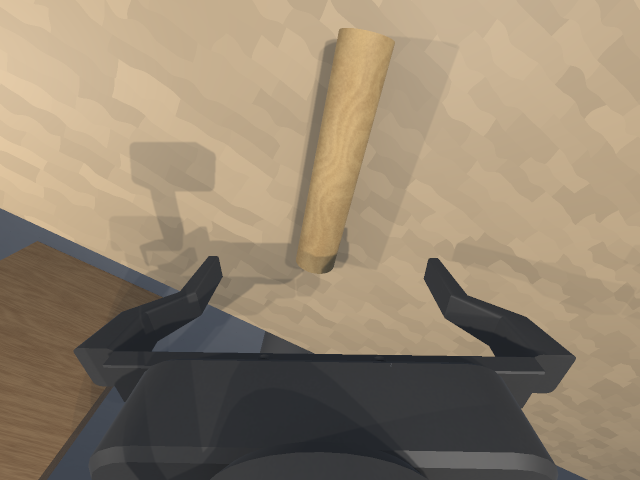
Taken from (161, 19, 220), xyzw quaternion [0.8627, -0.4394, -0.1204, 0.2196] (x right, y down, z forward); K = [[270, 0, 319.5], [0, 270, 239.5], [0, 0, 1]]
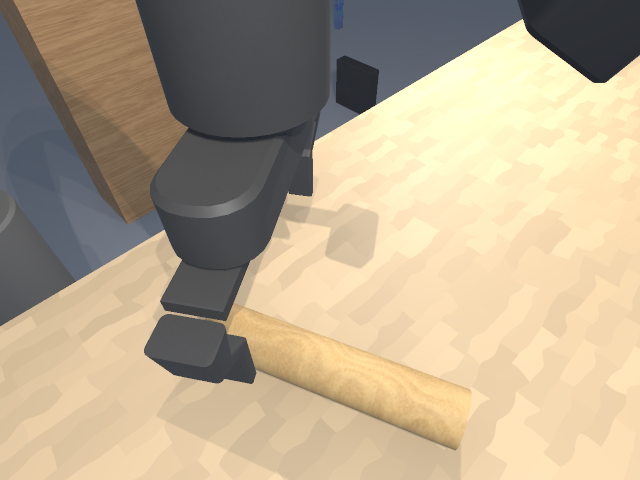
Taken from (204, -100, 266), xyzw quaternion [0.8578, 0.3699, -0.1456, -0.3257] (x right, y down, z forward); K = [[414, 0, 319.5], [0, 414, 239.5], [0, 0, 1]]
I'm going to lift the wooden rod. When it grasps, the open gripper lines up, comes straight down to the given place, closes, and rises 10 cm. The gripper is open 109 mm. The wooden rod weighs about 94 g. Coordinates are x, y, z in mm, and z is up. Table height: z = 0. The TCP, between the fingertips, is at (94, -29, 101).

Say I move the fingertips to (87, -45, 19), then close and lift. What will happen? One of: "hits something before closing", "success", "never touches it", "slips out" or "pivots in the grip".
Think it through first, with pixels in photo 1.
Open fingertips: (268, 224) and (400, 225)
Their height above the table: 19 mm
Way in: clear.
The fingers overlap it by 16 mm from their tips.
Width at the pads: 35 mm
Once gripped, the pads press on it about 10° from head-on.
Weight: about 94 g
Center of mass: (335, 171), 45 mm horizontally from the middle of where it's gripped
The pads can hold that.
Answer: success
